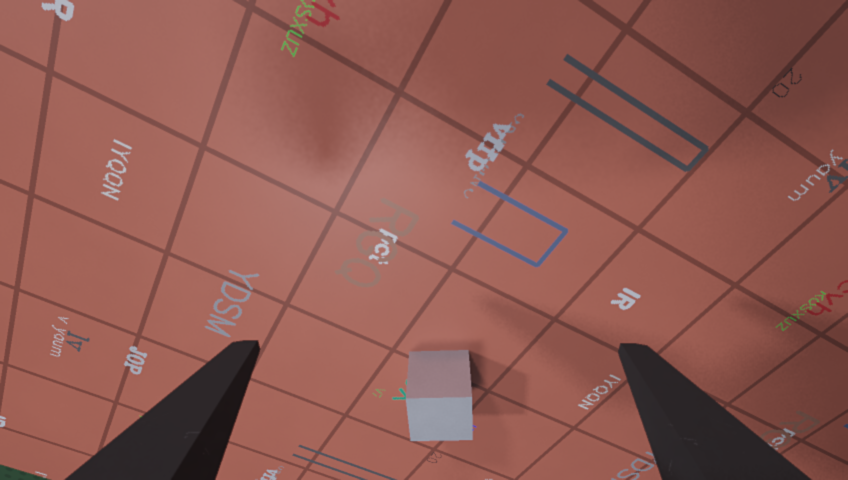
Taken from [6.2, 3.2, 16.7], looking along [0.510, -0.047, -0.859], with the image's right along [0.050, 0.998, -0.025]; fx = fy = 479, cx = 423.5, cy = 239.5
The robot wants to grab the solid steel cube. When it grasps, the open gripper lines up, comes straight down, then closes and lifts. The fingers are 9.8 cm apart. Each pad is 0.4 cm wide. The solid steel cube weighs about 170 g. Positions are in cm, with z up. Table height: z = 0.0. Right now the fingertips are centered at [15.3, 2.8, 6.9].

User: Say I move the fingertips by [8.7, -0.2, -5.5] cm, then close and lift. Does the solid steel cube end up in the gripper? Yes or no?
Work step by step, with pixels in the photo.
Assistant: Open fingertips: [334, 401] and [546, 404]
Their height above the table: 1.5 cm
Way in: clear.
The fingers overlap it by 1.3 cm from their tips.
Width at the pads: 2.7 cm
Once gripped, the pads press on it head-on.
Weight: about 170 g
Center of mass: [440, 394], 0.5 cm horizontally from the middle of where it's gripped
The pads can hold that.
Answer: Yes

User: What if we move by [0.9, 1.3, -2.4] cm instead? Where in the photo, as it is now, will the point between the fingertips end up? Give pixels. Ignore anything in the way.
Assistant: [478, 313]
